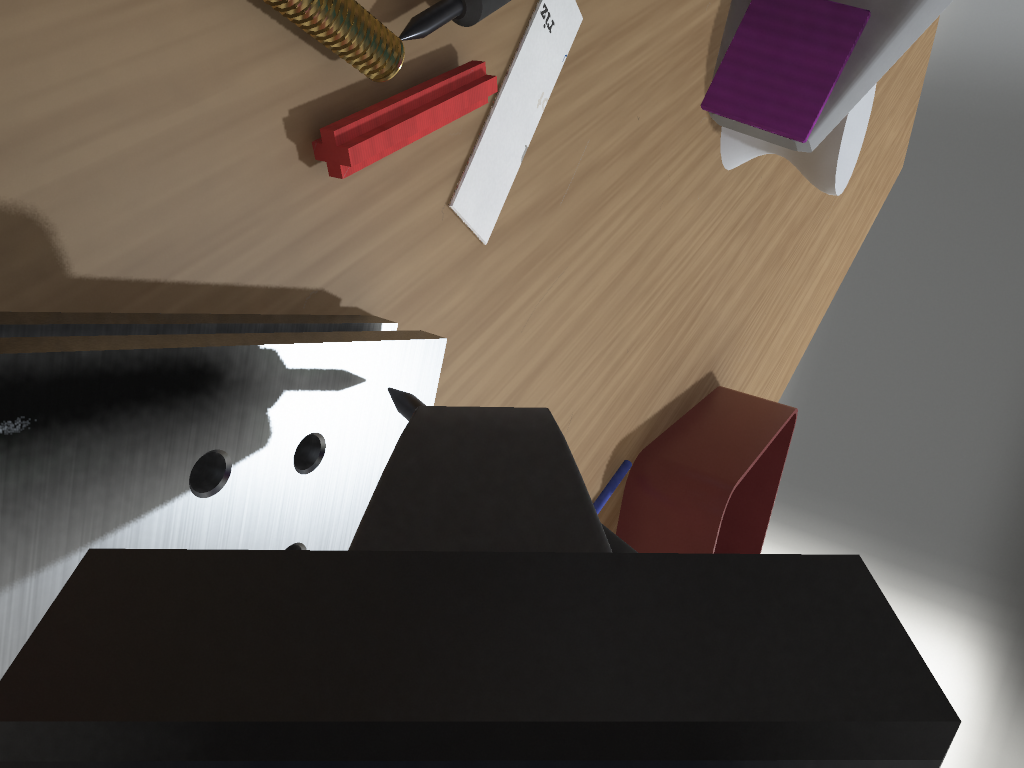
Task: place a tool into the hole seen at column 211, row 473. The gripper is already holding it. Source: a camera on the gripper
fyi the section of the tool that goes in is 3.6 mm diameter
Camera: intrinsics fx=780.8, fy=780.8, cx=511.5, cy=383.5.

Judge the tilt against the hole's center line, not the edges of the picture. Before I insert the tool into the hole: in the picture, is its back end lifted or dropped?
Dropped
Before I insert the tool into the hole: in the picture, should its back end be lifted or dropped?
Lifted
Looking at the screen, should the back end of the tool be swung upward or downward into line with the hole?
upward
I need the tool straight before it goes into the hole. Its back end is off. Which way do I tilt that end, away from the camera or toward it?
Away from the camera.
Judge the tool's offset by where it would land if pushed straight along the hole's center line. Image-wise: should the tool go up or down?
Down
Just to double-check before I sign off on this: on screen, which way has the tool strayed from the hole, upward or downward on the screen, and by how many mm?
Upward, 20.9 mm
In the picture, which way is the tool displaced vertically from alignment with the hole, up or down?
Up
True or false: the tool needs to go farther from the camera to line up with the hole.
False
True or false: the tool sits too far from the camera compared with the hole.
True
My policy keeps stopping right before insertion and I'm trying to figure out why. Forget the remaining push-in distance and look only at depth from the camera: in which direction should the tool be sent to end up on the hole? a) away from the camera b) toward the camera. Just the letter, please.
b
